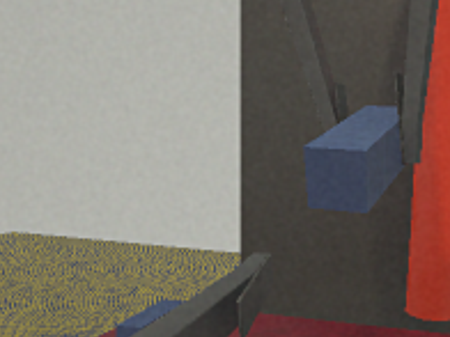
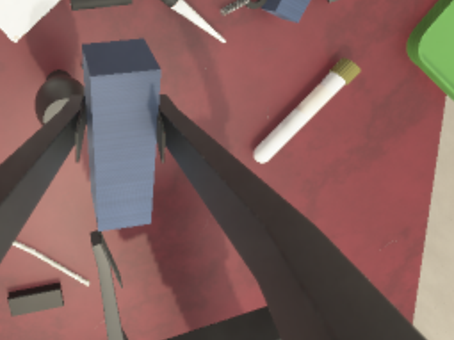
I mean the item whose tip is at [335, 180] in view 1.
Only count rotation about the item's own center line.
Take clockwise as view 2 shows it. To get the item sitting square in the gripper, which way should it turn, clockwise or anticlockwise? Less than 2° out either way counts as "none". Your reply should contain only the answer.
Clockwise
